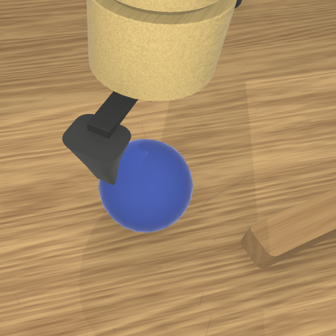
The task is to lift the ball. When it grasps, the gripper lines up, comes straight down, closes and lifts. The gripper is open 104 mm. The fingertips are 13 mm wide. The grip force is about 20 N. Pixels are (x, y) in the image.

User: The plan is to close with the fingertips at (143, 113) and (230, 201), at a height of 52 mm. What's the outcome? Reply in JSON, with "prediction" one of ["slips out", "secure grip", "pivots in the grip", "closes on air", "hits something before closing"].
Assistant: {"prediction": "slips out"}
